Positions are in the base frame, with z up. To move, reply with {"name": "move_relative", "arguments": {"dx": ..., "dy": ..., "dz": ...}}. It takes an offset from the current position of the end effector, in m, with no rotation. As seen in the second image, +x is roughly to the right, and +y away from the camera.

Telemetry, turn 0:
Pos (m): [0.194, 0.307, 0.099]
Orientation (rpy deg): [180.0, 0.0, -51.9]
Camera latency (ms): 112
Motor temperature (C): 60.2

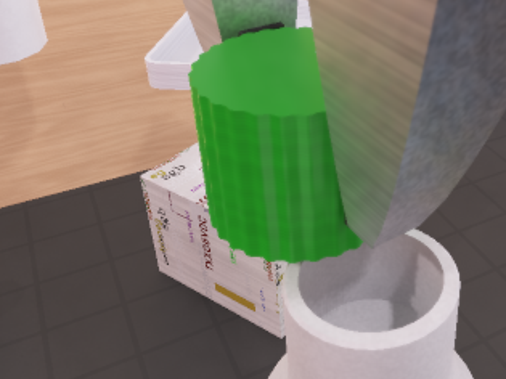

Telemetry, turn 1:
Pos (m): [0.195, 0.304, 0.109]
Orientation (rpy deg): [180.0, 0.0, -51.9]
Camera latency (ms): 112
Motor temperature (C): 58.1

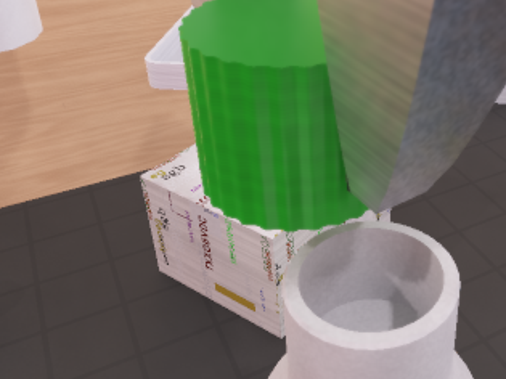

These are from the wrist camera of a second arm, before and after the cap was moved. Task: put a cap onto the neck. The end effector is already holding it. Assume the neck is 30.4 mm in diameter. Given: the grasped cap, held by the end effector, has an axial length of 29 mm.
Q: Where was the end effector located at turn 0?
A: [0.194, 0.307, 0.099]
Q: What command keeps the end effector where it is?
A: {"name": "move_relative", "arguments": {"dx": 0.000, "dy": 0.000, "dz": 0.000}}
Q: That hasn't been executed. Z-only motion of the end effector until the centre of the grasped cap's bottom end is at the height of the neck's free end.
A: {"name": "move_relative", "arguments": {"dx": 0.000, "dy": 0.000, "dz": -0.011}}
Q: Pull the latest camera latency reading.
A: 112 ms
